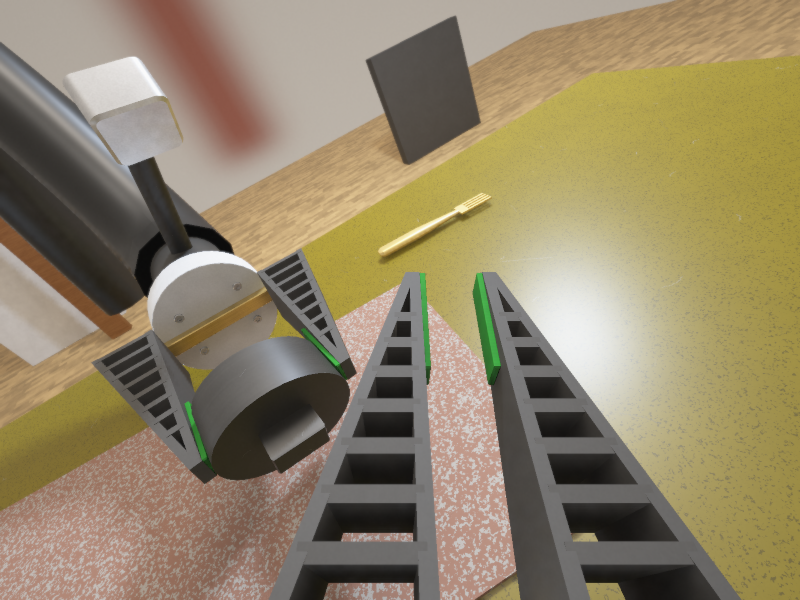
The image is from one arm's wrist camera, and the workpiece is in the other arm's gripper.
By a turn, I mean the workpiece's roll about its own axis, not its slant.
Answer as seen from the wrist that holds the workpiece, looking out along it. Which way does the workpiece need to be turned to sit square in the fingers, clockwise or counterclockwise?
Clockwise
